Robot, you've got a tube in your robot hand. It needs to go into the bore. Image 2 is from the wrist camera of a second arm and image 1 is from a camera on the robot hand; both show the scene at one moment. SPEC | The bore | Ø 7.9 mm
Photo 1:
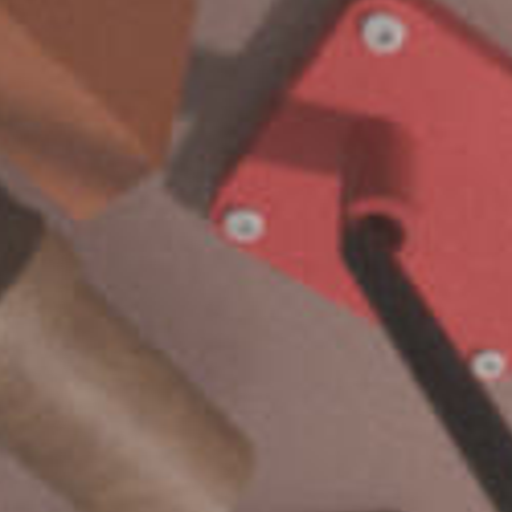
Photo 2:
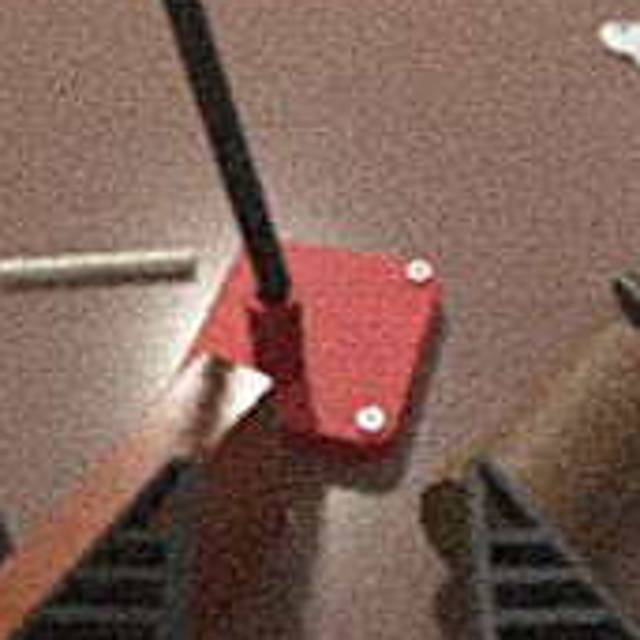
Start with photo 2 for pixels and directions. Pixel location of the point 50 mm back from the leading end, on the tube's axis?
(202, 65)
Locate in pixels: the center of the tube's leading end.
(276, 289)
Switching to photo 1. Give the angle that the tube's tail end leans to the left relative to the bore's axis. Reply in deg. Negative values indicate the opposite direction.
-17
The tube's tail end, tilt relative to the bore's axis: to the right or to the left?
right
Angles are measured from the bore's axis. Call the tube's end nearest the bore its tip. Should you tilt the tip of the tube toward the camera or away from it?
toward
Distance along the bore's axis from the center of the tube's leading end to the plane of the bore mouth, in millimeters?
3.1 mm
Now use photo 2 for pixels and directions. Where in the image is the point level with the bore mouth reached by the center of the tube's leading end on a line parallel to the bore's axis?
(277, 300)
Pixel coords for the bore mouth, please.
(272, 293)
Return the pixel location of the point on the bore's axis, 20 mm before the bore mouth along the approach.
(265, 220)
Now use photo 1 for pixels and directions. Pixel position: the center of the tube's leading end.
(362, 248)
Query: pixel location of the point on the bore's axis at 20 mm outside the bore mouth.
(376, 315)
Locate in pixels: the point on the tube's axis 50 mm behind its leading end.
(473, 422)
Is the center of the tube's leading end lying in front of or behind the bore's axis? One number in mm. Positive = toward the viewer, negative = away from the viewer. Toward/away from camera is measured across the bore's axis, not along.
-0.6
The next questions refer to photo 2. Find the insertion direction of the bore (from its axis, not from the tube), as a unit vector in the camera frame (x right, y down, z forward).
[0.02, 0.68, 0.73]
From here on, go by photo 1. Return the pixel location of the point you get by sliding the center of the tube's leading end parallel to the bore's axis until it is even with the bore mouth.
(362, 236)
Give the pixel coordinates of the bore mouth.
(379, 234)
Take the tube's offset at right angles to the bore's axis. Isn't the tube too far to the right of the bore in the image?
No
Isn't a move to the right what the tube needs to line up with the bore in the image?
Yes
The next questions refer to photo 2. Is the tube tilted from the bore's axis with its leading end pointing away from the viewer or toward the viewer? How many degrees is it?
toward, 15°
